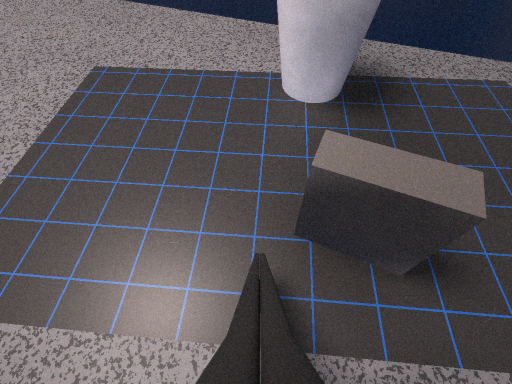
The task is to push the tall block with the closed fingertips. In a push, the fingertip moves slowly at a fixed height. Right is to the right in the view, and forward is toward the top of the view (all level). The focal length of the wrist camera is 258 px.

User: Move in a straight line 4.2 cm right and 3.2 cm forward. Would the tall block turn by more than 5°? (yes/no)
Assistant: yes

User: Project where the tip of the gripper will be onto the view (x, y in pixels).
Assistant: [333, 207]
